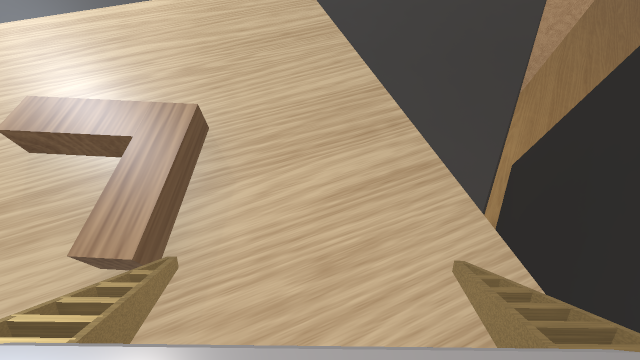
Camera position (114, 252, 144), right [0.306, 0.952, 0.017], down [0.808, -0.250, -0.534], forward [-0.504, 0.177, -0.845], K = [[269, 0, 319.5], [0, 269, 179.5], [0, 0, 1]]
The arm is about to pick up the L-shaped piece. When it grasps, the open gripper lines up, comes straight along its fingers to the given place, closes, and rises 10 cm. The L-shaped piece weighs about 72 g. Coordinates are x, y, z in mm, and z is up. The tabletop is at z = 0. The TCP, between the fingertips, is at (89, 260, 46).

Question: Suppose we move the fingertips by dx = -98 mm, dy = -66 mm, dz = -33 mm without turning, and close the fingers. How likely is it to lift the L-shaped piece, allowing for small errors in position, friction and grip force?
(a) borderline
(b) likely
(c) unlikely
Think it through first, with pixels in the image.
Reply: Open fingertips: (79, 154) and (244, 156)
Their height above the table: 14 mm
Way in: clear.
The fingers overlap it by 16 mm from their tips.
Width at the pads: 29 mm
Once gripped, the pads press on it head-on.
Weight: about 72 g
Center of mass: (123, 153)
The pads can hold that.
Answer: b
